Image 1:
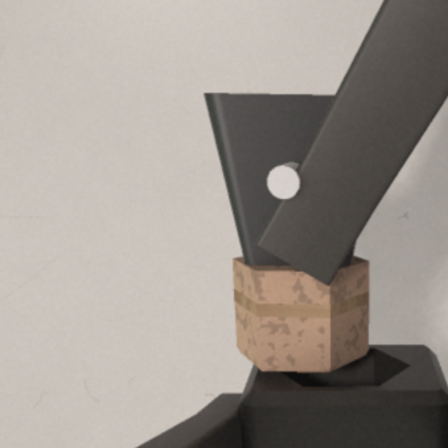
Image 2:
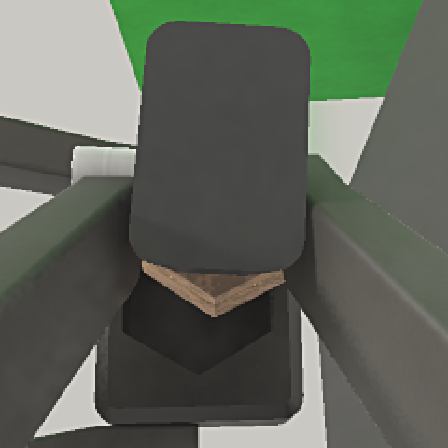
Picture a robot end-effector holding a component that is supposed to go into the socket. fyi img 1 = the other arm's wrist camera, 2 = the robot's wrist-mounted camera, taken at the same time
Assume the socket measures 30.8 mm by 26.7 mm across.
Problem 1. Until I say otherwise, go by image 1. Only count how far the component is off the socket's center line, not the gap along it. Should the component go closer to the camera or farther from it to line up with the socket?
Closer
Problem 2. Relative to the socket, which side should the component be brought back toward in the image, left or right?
Right
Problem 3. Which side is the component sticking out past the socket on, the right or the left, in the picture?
left
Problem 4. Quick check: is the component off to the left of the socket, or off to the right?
It's off to the left.
